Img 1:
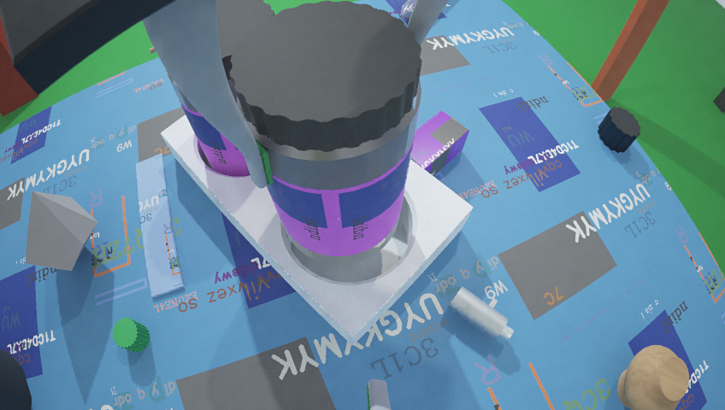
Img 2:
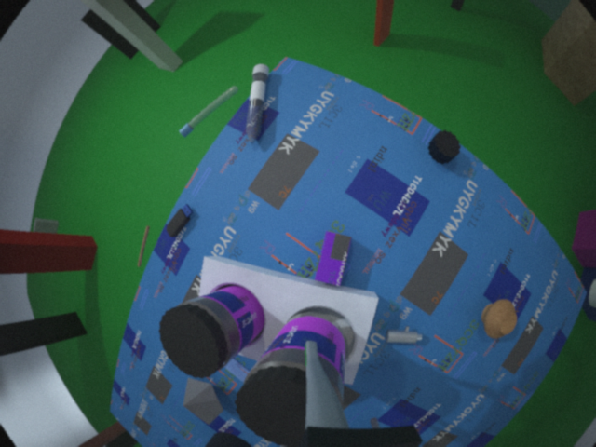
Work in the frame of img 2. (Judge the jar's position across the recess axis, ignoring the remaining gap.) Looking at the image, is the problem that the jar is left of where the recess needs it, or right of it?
It's left of it.
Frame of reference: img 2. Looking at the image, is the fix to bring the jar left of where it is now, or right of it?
The fix is to bring it right.
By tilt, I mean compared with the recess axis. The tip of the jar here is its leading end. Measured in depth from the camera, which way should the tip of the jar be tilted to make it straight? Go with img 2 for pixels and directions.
Away from the camera
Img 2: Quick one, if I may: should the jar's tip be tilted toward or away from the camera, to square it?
Away
